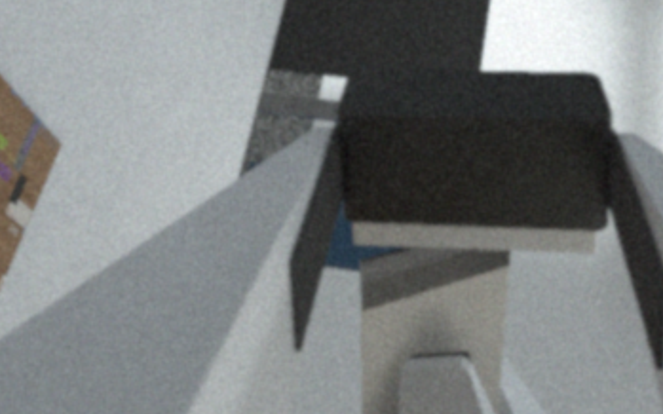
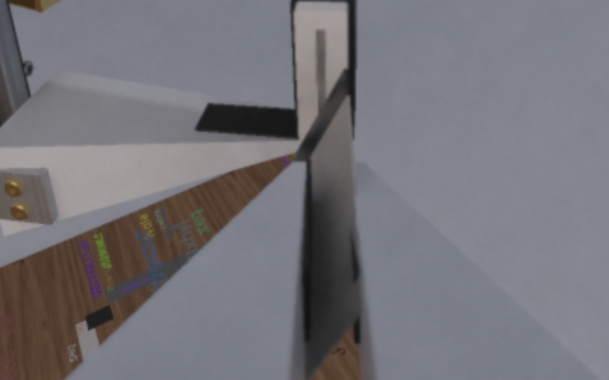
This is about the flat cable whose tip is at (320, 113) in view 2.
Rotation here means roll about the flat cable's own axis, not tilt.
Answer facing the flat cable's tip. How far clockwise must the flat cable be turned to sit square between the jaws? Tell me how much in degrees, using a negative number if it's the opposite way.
26

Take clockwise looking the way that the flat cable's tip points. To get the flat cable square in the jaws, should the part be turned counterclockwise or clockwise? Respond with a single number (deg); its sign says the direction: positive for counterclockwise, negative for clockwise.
26

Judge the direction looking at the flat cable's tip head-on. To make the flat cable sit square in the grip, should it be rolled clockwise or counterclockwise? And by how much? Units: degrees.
26° clockwise
